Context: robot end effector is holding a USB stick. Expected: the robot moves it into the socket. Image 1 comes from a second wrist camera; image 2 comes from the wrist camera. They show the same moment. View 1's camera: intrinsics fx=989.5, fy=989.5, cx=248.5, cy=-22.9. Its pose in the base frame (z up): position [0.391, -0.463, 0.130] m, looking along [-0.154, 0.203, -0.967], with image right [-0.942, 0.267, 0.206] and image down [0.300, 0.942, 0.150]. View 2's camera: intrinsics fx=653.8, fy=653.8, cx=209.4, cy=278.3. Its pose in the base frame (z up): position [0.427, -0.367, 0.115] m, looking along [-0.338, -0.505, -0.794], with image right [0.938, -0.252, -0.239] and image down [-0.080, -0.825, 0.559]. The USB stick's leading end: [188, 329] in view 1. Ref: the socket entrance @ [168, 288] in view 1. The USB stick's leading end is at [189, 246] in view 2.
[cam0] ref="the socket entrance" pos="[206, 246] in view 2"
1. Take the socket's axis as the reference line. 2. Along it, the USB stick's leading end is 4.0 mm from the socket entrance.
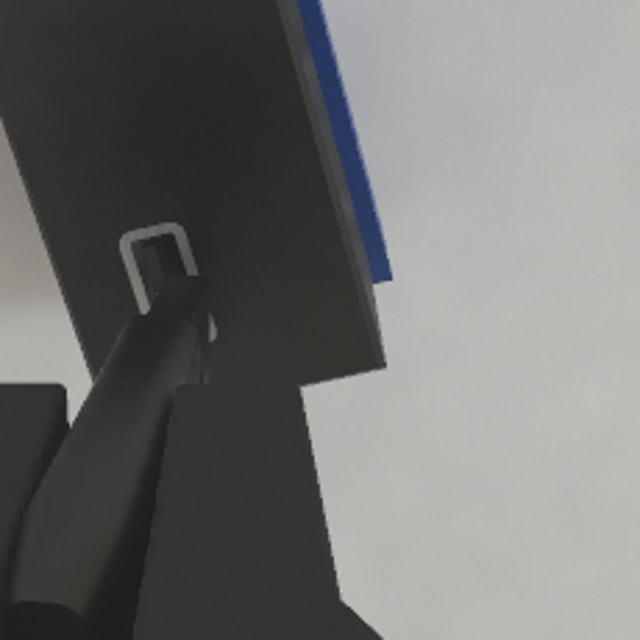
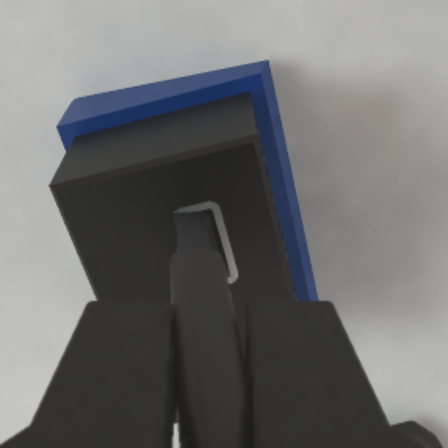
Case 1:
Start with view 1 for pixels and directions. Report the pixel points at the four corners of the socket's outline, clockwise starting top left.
[128, 241], [173, 231], [206, 334], [162, 345]
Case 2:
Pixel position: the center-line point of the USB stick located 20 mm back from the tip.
[141, 448]
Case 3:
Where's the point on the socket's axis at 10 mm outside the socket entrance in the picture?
[156, 343]
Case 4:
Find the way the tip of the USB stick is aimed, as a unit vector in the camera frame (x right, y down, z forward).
[0.13, -0.14, 0.98]
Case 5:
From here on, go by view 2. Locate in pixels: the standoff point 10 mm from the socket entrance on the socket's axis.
[206, 280]
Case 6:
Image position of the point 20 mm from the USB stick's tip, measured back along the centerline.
[201, 336]
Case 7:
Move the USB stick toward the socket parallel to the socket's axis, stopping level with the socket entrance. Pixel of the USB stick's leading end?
[190, 233]
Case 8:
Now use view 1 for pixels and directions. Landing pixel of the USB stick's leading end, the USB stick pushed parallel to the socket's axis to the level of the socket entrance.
[192, 308]
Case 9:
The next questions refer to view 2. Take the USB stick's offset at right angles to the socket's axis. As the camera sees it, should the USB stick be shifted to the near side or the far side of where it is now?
the far side
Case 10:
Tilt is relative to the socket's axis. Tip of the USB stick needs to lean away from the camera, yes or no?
Yes
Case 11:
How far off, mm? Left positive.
2.6 mm
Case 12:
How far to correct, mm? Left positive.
-2.6 mm
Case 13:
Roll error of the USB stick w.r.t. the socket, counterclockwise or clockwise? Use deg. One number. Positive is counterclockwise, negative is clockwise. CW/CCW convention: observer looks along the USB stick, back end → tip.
-15
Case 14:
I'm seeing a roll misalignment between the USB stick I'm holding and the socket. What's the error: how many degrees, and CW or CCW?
15° CW
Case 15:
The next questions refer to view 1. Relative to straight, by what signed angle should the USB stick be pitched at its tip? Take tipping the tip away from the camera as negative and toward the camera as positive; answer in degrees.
+4°
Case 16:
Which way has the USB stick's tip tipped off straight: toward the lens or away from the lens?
Away from the lens, by 4°.
